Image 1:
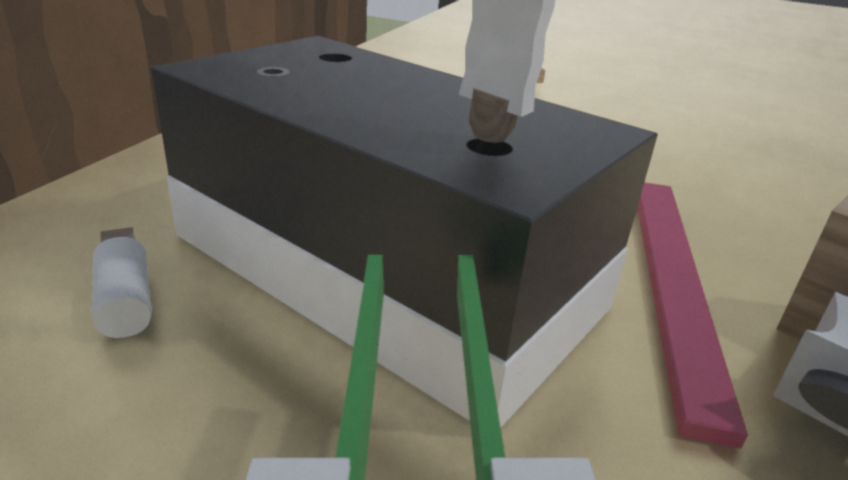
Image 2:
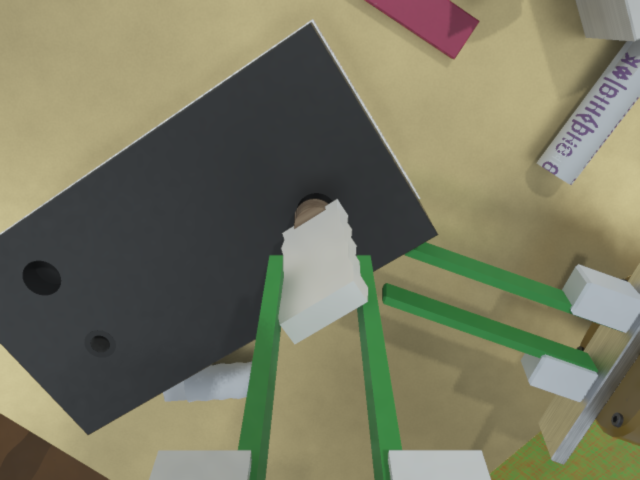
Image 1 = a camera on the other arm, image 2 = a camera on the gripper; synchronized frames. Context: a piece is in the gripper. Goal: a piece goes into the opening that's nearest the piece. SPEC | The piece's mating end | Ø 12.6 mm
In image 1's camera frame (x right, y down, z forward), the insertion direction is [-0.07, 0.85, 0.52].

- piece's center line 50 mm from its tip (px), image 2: (320, 278)
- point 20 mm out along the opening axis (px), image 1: (499, 73)
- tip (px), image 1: (490, 135)
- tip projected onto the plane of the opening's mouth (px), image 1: (488, 145)

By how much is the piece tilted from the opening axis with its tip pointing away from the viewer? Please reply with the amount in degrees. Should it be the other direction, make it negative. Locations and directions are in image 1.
1

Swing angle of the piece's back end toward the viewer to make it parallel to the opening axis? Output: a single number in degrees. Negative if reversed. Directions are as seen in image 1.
-1
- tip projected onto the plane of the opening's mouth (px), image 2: (314, 212)
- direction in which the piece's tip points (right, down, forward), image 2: [-0.04, -0.34, 0.94]
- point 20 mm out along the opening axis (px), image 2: (316, 233)
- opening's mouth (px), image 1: (489, 146)
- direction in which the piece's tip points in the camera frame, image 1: [-0.09, 0.84, 0.54]
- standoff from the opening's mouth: 0.30 cm
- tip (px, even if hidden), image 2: (314, 215)
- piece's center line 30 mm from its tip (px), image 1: (509, 21)
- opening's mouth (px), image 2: (316, 212)

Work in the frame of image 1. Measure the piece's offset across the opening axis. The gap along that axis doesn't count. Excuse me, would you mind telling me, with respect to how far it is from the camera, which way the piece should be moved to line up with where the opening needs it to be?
Nearer the camera
